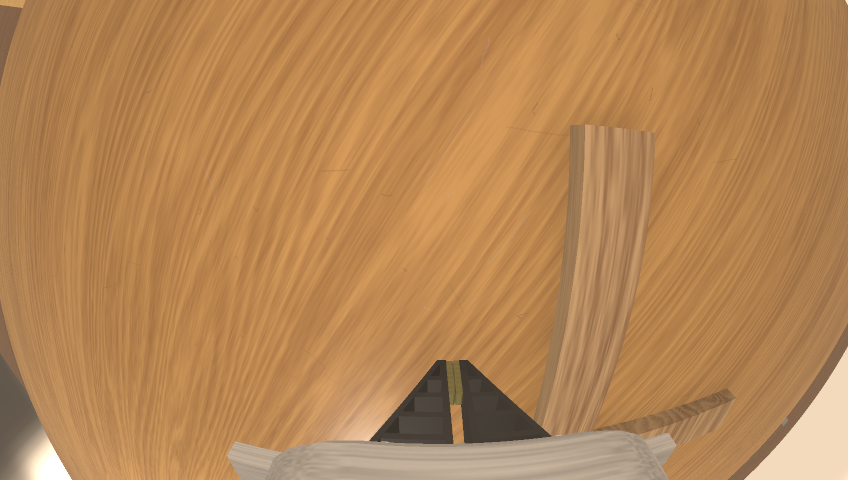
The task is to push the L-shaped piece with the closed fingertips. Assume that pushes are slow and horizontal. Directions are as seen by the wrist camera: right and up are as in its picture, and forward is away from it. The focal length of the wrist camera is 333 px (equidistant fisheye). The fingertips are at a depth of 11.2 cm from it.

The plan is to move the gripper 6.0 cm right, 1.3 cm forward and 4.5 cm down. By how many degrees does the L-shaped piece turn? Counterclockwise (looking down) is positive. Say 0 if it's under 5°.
9

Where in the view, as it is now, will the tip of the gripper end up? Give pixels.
(575, 433)
